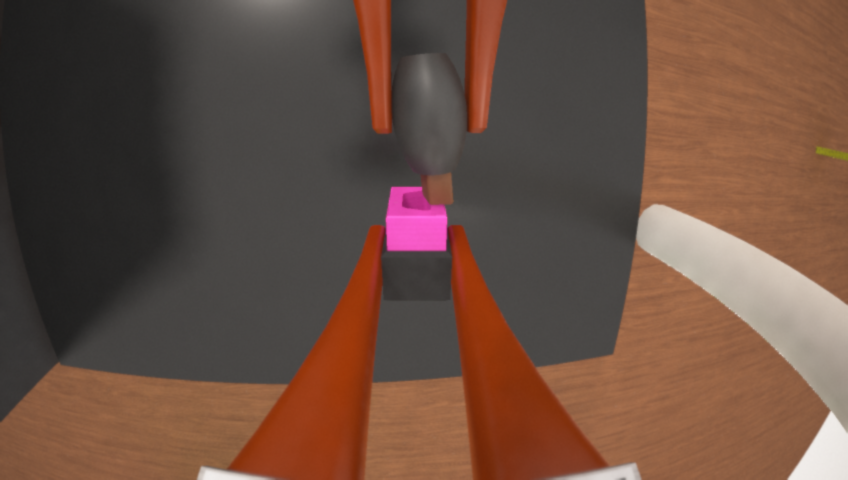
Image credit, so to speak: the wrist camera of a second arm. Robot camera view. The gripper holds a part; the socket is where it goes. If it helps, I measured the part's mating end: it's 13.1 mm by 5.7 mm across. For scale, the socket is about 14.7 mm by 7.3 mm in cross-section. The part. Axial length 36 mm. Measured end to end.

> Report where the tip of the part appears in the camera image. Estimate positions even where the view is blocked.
[436, 198]

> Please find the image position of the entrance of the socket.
[416, 199]

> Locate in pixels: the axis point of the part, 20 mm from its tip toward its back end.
[429, 121]

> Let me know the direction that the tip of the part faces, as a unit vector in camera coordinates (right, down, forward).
[0.10, 0.91, 0.41]

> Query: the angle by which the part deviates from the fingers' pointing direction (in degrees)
6

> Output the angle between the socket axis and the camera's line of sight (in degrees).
69

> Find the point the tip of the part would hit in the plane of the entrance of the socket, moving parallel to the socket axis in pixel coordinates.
[436, 200]

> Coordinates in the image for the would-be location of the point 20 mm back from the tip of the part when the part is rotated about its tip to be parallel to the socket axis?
[437, 121]

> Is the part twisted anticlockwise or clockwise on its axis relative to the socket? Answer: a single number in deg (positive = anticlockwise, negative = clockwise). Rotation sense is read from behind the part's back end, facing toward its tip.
11

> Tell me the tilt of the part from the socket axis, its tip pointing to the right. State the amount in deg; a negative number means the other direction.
6

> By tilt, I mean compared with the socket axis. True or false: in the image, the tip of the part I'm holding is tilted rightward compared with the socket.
True

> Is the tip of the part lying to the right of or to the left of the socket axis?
right

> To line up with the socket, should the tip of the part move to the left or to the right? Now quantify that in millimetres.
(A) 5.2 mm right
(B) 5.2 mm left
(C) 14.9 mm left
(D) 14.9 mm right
B

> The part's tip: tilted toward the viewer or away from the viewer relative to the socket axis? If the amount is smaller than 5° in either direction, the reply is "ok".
ok

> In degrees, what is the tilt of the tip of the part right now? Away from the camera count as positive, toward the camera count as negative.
-3°

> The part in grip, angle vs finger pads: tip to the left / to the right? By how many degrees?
6° right
